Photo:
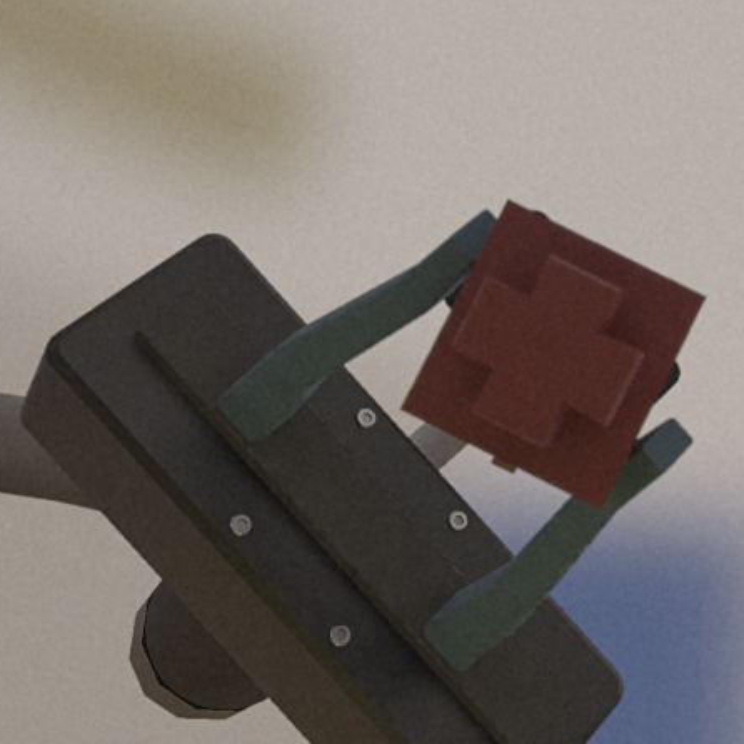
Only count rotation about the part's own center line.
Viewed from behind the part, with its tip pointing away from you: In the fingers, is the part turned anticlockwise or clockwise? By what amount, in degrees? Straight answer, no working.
22 degrees clockwise
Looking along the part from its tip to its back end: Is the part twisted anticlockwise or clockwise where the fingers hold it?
anticlockwise
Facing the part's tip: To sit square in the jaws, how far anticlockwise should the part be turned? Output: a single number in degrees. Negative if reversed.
-22
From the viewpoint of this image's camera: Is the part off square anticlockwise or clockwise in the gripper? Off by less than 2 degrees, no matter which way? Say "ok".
anticlockwise
